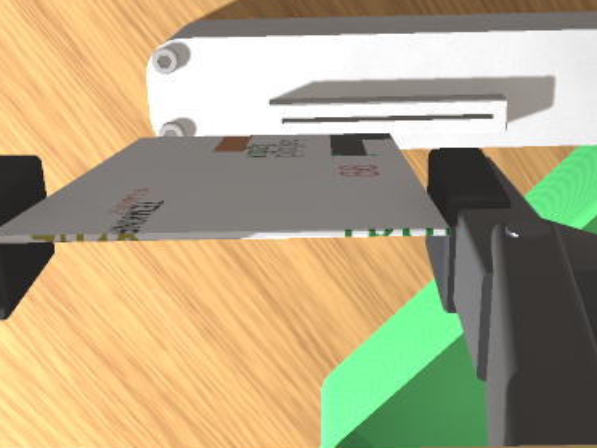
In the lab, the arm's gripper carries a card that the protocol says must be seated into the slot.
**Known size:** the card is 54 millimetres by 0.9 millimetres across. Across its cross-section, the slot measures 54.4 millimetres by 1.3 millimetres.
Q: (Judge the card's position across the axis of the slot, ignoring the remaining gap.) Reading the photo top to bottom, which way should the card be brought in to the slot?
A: Toward the bottom
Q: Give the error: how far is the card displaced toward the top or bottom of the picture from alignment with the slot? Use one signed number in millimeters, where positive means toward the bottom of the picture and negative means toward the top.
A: -3.9 mm
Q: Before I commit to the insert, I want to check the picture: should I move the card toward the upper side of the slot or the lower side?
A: Move it toward the lower side in the picture.
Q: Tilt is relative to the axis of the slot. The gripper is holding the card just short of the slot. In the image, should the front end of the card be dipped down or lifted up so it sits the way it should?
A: up
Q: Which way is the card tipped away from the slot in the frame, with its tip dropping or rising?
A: dropping
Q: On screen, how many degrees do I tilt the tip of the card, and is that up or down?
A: 7°, up
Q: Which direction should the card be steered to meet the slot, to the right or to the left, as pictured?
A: It should be steered to the right.
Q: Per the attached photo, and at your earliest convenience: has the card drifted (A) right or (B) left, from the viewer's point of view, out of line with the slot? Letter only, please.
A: B
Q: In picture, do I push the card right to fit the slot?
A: Yes
